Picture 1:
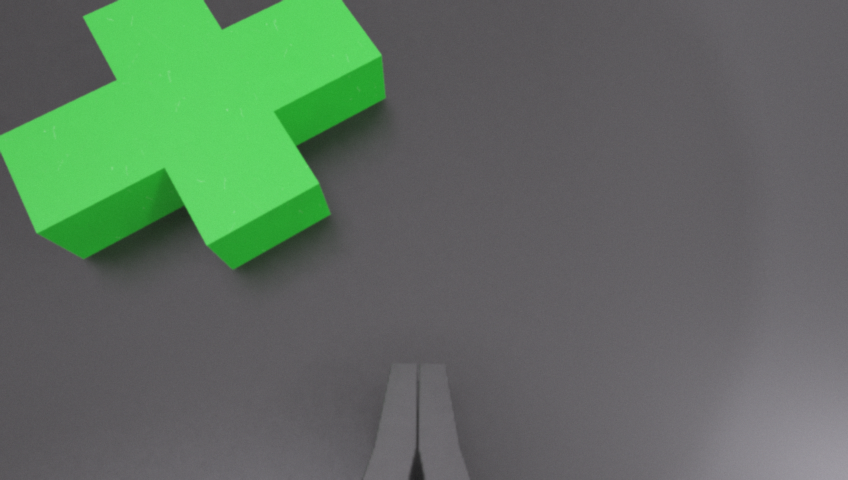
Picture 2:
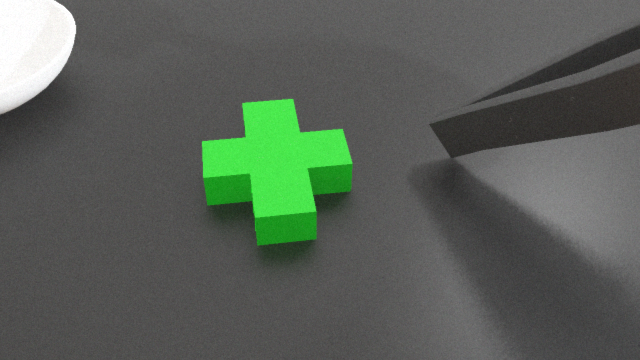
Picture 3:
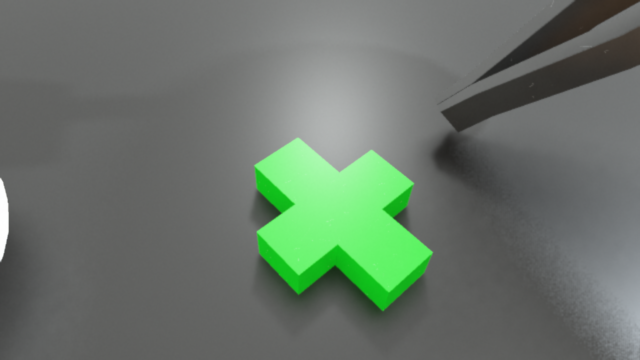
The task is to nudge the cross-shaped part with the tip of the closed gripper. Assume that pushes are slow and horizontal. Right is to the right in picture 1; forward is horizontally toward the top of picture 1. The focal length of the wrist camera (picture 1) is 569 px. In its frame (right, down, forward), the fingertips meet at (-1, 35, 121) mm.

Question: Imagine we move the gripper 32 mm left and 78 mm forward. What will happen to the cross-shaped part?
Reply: It slides, and turns counterclockwise by about 30° (seen from above).
